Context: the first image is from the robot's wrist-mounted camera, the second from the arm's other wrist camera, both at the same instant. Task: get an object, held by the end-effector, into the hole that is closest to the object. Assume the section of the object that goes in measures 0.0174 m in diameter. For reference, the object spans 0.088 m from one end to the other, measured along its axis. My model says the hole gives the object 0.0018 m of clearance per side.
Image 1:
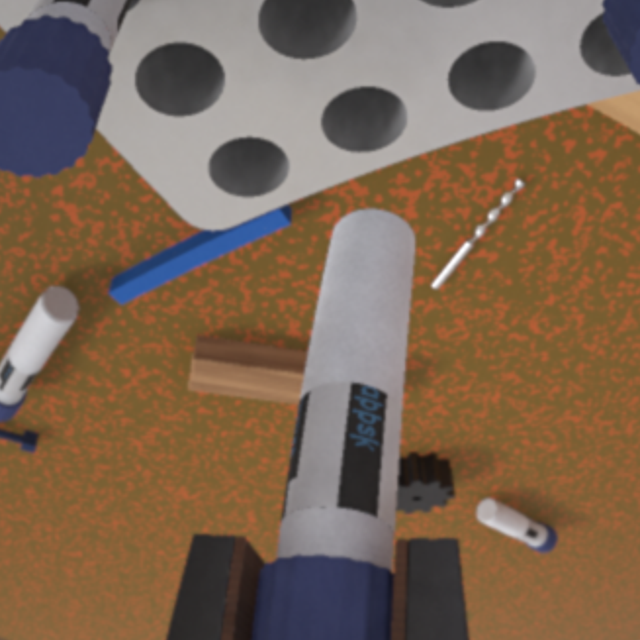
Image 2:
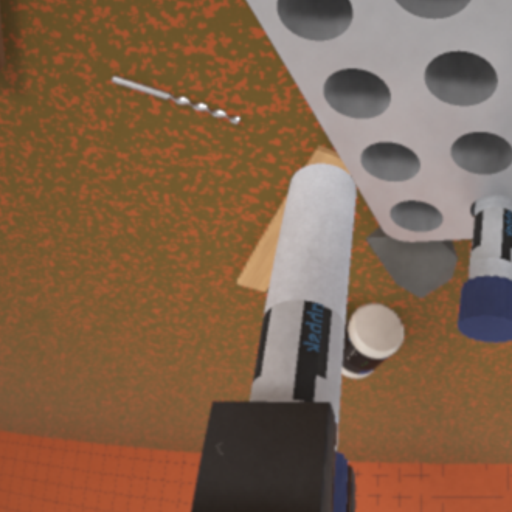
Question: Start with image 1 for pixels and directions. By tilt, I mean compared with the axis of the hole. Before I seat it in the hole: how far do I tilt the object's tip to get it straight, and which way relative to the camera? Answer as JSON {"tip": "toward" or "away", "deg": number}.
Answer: {"tip": "toward", "deg": 7}
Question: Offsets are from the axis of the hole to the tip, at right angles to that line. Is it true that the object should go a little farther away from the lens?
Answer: No
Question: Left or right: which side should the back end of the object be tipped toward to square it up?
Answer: Right
